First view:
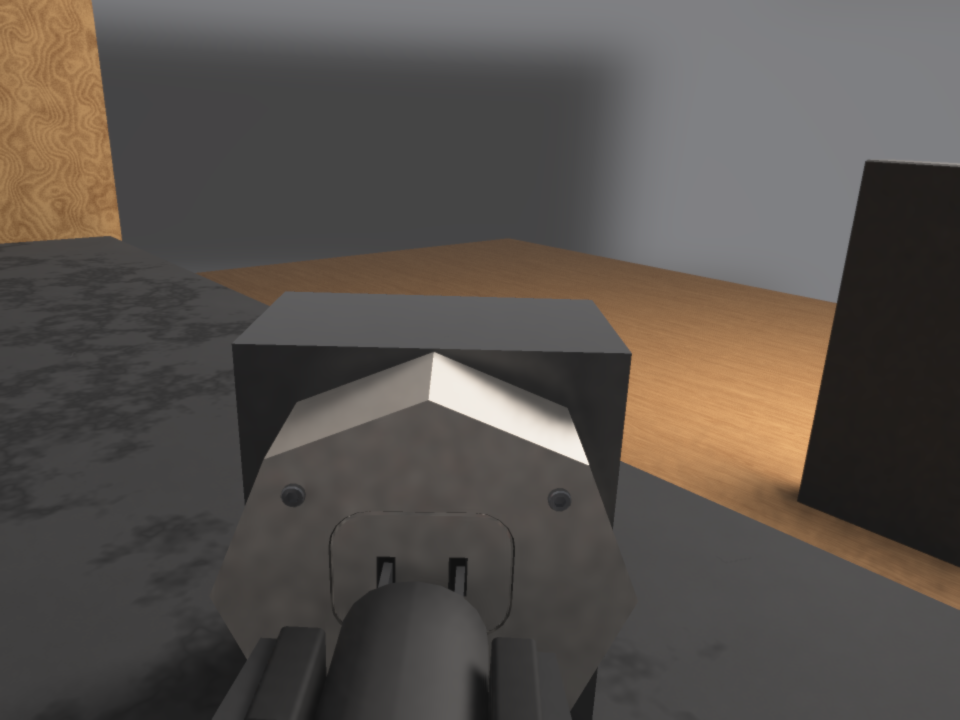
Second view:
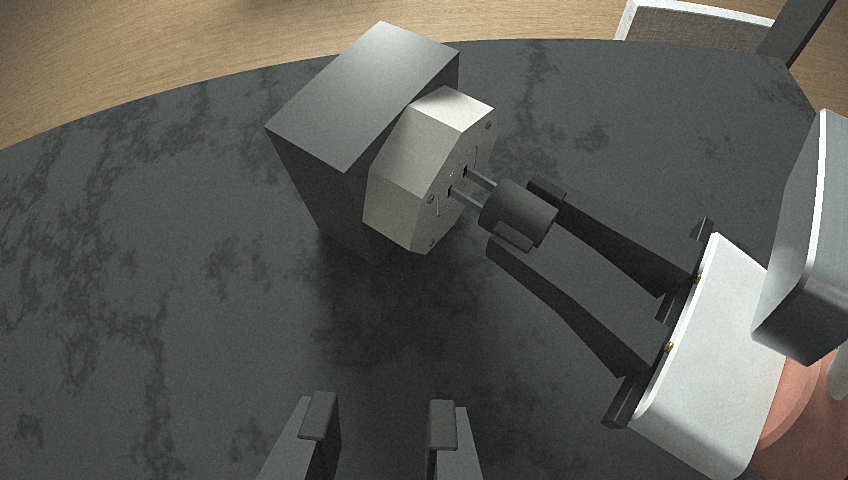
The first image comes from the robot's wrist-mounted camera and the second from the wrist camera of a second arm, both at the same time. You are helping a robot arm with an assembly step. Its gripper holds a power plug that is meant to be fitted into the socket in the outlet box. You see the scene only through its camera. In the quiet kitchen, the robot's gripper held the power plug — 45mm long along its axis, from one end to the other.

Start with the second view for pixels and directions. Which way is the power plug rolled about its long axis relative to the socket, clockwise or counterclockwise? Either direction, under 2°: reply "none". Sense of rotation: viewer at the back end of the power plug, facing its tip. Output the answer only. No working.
none
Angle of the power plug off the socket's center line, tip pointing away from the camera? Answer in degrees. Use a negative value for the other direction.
1
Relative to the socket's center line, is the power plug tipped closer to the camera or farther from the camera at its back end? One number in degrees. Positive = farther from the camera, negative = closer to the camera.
-1
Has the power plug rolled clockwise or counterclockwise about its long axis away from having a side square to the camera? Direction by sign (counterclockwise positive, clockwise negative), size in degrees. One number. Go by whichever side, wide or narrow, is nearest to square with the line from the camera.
-30
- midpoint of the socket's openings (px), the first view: (421, 576)
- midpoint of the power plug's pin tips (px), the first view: (424, 578)
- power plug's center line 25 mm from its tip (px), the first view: (408, 685)
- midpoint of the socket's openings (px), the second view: (457, 181)
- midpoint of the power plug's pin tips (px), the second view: (458, 181)
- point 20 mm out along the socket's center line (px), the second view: (496, 203)
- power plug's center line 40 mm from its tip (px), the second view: (536, 229)
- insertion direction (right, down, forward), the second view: [-0.83, -0.51, 0.25]
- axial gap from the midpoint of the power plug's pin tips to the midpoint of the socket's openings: 0 mm
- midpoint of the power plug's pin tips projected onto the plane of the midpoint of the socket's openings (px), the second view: (458, 180)
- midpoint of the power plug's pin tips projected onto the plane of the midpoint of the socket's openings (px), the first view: (424, 577)
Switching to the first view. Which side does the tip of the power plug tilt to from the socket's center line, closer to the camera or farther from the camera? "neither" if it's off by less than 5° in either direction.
neither
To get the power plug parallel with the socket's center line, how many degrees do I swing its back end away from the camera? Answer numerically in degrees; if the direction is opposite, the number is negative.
0
